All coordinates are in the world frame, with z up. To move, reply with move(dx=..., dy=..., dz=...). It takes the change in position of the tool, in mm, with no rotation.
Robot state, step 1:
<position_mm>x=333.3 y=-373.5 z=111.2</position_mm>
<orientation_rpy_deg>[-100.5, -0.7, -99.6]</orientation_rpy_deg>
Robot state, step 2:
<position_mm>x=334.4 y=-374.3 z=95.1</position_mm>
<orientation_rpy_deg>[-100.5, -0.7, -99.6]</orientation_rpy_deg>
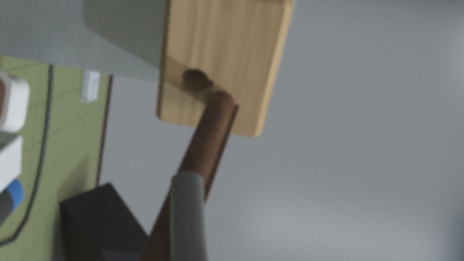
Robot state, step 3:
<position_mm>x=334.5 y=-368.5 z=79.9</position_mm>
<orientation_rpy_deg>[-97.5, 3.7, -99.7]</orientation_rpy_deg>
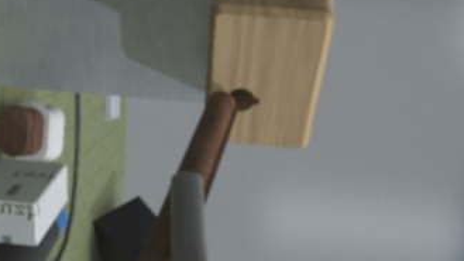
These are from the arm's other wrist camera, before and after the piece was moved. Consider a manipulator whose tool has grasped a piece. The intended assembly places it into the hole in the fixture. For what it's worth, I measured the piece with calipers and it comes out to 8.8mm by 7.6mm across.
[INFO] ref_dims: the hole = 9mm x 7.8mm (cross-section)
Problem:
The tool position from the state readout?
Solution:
x=334.5 y=-368.5 z=79.9
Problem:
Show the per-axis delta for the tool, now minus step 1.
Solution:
x=1.2 y=5.0 z=-31.3
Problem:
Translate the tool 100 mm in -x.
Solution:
move(dx=-100.0, dy=0.0, dz=0.0)
